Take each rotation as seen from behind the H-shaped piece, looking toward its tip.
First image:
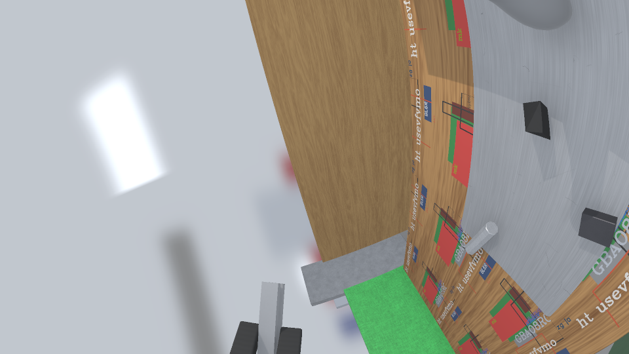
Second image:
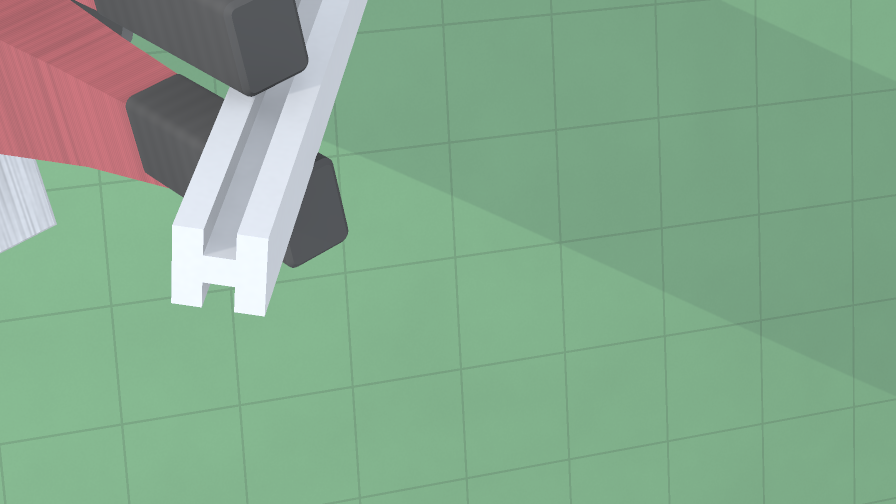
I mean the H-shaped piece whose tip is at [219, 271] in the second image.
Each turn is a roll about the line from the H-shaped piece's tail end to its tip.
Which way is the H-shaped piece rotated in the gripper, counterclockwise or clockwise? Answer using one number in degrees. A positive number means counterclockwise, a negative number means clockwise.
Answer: +15

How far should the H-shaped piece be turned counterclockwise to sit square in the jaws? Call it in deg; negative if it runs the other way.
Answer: -15
